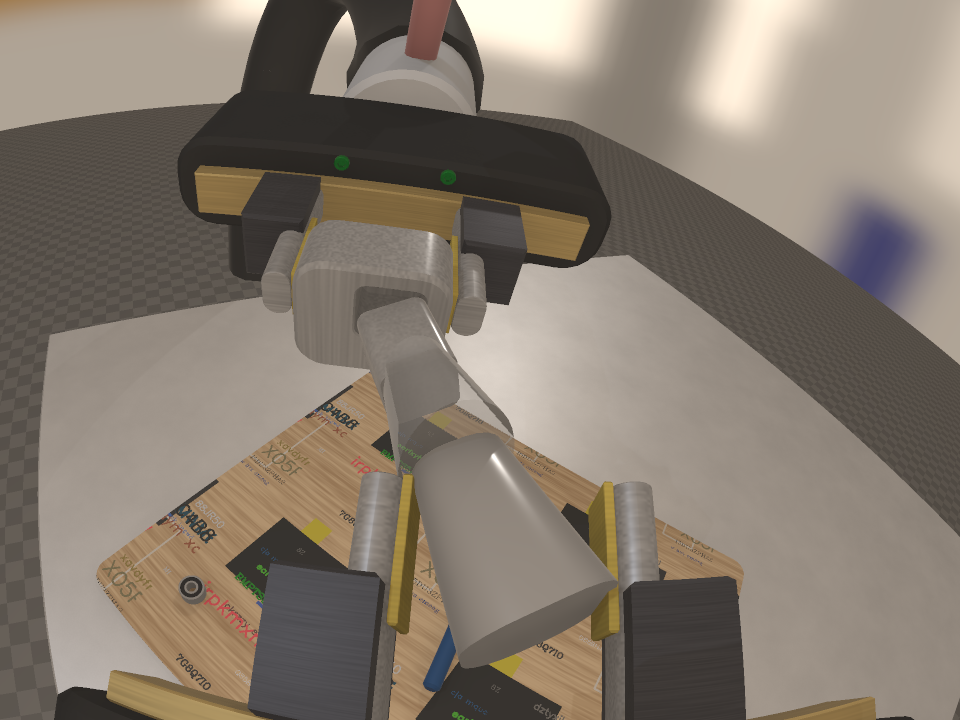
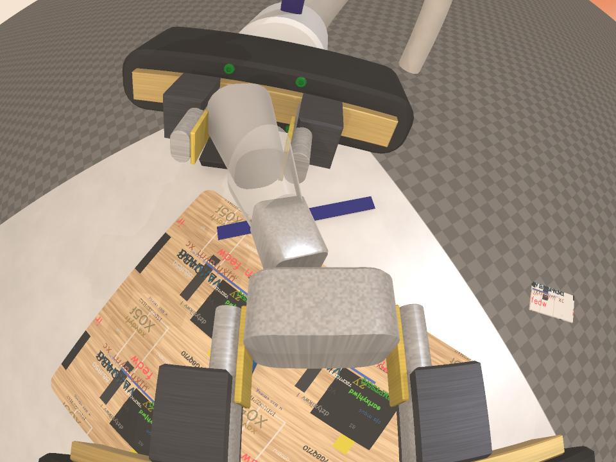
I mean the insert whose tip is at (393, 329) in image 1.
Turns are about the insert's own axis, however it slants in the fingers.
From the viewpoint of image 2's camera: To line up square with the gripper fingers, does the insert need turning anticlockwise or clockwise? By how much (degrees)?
anticlockwise, 2°

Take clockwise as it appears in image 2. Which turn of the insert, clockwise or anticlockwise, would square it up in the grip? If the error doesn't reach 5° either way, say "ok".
ok

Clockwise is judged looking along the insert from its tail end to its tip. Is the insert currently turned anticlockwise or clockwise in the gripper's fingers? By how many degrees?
anticlockwise, 2°
